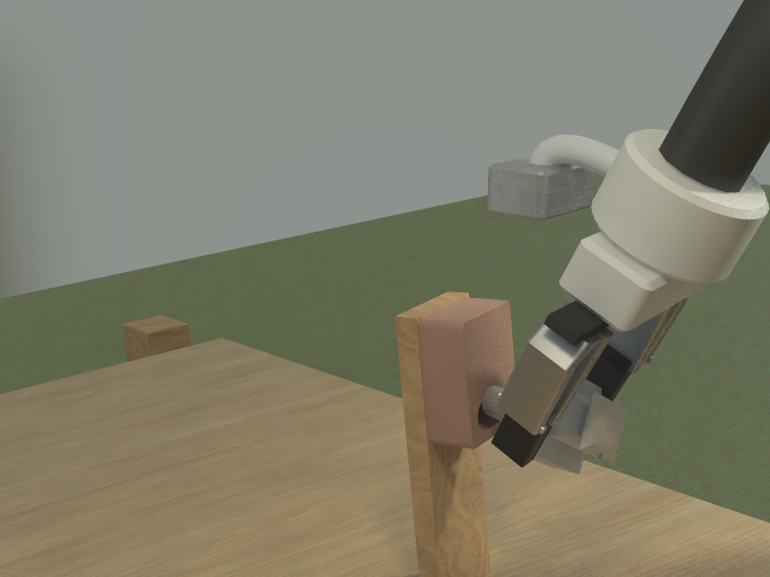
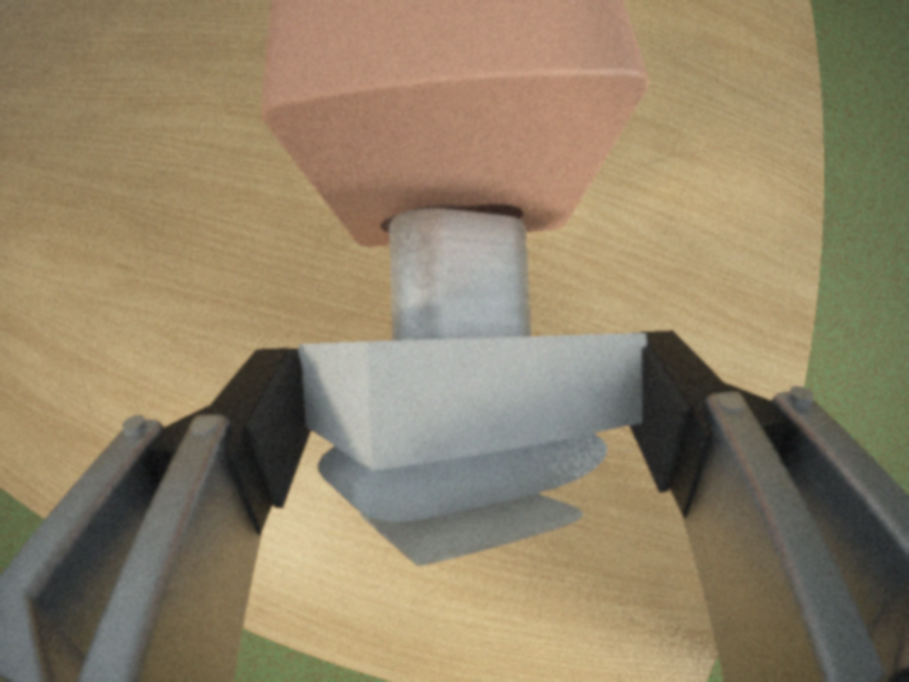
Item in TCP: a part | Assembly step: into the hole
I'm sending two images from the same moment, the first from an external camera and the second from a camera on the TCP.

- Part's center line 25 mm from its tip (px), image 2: (464, 341)
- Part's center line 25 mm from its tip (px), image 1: (537, 412)
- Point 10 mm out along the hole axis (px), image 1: (509, 412)
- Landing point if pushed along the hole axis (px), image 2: (459, 214)
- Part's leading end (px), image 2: (460, 221)
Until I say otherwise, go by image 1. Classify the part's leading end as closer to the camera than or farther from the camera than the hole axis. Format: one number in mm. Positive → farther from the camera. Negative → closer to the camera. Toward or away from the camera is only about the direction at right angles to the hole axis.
0
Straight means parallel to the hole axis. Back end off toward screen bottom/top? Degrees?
Toward screen bottom, 6°
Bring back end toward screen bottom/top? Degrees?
Toward screen top, 6°
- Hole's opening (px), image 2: (452, 220)
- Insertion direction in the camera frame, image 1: [-0.83, -0.05, 0.55]
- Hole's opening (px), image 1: (492, 410)
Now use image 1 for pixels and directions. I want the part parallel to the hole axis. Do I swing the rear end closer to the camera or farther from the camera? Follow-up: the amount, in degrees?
1° farther
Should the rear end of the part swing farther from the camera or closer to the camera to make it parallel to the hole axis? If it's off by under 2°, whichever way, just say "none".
none
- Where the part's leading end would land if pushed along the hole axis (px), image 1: (493, 402)
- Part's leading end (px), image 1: (496, 403)
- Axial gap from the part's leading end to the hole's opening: 2 mm
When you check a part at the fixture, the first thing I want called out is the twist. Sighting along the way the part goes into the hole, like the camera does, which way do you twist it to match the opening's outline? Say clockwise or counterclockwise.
counterclockwise
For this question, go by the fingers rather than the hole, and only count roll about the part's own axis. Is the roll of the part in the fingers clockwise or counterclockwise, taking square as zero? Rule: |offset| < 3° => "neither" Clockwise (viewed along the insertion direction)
Clockwise
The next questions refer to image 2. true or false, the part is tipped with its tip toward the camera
true
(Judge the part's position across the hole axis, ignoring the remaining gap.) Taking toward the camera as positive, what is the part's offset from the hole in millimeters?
4 mm
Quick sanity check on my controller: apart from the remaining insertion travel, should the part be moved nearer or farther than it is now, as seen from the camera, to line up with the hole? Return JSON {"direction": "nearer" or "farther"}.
{"direction": "farther"}
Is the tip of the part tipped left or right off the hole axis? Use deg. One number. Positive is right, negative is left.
3
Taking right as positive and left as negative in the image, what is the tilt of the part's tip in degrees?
3°
